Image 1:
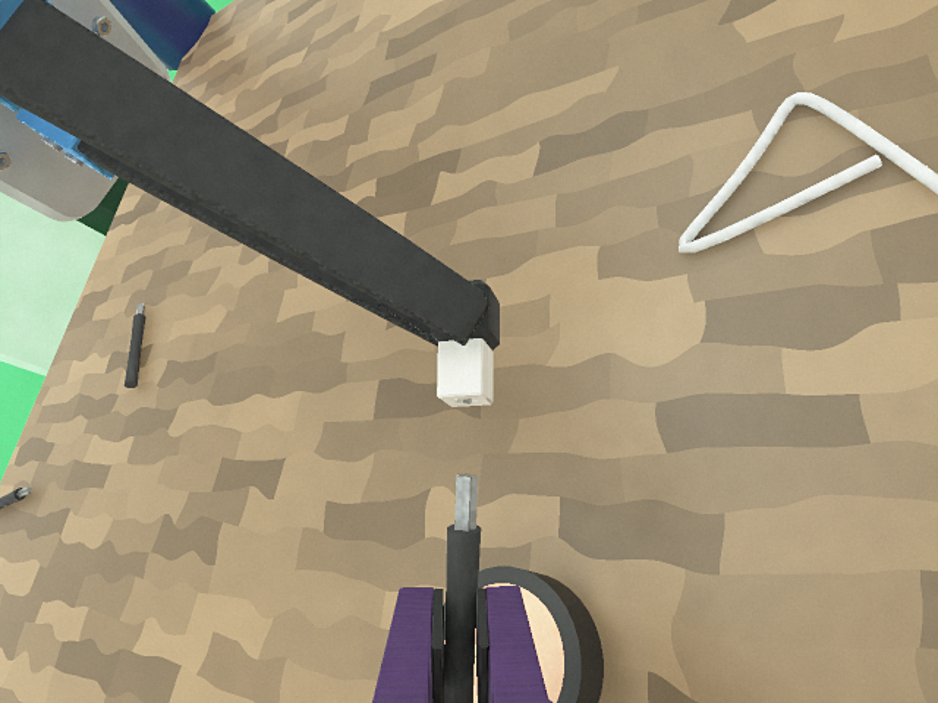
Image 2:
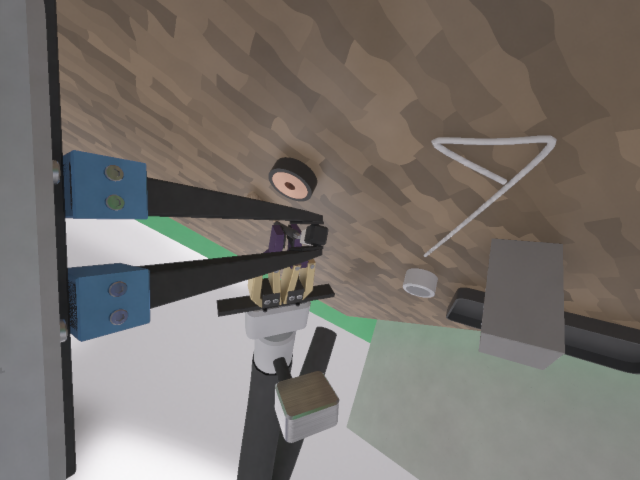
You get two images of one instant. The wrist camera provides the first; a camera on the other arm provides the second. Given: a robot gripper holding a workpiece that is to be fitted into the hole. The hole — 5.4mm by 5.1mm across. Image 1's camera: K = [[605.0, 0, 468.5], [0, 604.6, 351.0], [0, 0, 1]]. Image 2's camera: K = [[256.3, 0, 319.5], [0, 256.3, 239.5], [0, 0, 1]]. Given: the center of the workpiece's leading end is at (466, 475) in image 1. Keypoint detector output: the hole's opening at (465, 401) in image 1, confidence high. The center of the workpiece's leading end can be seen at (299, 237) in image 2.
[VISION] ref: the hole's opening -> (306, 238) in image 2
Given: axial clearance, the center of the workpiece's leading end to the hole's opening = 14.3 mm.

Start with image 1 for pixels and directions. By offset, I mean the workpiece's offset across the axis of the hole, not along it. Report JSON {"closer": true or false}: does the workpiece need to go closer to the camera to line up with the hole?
{"closer": true}
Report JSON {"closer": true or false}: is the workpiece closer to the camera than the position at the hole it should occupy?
{"closer": false}
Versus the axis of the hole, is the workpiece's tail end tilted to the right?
no
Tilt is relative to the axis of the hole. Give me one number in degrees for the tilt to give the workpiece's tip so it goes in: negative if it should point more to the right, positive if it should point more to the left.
+2°
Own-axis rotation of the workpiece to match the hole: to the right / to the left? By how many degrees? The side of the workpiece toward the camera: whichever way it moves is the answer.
Hard to tell from this view: probably between 17° left and 14° right. I'd look again from closer, or from another side.
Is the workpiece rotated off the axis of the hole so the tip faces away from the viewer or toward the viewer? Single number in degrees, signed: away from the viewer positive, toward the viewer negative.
-18
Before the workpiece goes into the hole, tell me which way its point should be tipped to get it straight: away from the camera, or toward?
Away
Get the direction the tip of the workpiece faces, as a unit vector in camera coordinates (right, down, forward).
[0.04, -1.00, 0.01]
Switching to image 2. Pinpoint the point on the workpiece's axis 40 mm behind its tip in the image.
(283, 228)
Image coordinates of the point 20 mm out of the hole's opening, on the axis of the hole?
(297, 240)
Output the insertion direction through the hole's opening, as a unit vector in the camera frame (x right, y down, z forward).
[0.41, -0.09, -0.91]
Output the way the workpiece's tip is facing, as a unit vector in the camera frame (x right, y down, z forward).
[0.44, 0.21, -0.87]
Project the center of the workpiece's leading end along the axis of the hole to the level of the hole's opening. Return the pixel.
(306, 235)
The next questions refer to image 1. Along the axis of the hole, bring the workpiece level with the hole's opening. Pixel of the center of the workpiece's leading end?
(466, 403)
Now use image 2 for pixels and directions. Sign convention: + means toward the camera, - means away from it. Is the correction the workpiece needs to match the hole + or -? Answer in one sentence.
The correction is +.
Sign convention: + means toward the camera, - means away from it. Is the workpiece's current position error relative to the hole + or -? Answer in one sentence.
The error is -.
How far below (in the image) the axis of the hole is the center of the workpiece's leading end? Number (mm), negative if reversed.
-1.9
